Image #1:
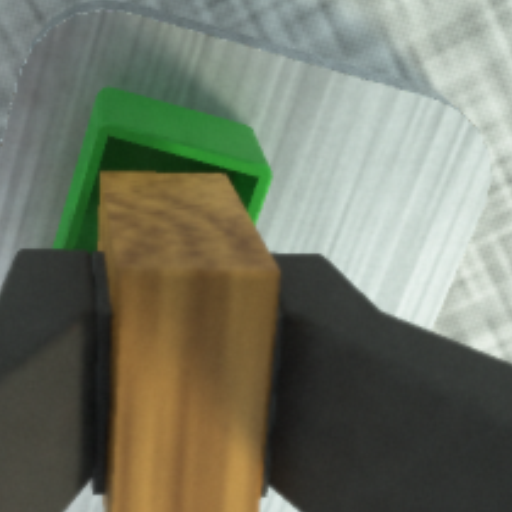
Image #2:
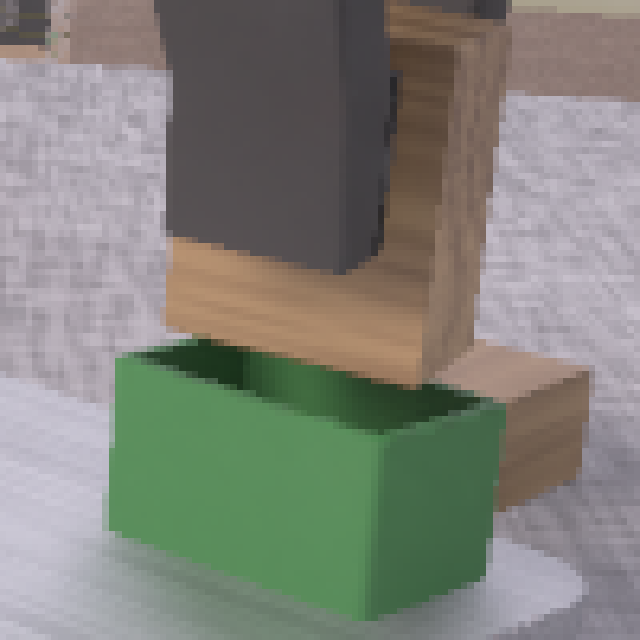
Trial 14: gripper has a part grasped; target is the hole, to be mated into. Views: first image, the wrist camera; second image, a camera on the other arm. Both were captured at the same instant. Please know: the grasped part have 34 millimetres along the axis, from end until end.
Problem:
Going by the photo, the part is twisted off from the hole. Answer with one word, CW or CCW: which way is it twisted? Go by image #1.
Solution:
CCW
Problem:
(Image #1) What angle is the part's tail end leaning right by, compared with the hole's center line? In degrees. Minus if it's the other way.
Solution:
3
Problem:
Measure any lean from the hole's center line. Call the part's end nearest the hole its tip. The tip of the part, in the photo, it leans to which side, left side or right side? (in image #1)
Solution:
left
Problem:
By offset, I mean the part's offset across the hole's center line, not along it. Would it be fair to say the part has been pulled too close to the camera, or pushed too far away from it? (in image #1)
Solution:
pulled
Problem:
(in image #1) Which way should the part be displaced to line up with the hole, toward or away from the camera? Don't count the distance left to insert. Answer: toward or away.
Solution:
away
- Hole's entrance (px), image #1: [144, 277]
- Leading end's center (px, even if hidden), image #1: [156, 284]
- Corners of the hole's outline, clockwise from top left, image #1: [108, 135], [259, 177], [178, 407], [38, 370]
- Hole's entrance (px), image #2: [310, 378]
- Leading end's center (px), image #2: [317, 341]
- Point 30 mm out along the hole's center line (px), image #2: [338, 91]
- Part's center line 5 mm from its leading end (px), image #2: [322, 295]
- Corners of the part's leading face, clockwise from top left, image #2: [168, 329], [227, 297], [465, 354], [414, 390]
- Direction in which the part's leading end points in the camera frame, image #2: [-0.10, 0.92, 0.37]
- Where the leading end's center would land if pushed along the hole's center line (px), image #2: [313, 383]
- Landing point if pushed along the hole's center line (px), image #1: [155, 271]
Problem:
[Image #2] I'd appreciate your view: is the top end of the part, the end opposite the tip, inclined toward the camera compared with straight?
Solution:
Yes
